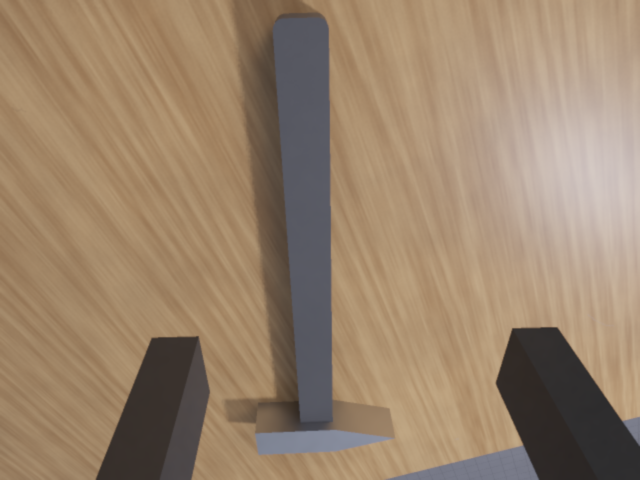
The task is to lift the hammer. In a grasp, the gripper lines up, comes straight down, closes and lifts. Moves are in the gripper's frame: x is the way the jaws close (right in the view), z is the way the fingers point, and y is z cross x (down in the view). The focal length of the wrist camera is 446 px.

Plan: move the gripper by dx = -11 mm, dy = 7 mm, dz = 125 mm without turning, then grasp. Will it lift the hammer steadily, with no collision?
No.

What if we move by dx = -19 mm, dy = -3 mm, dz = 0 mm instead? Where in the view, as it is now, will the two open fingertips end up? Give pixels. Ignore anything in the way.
(114, 353) and (418, 345)

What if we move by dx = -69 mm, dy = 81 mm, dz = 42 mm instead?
(79, 428) and (248, 422)
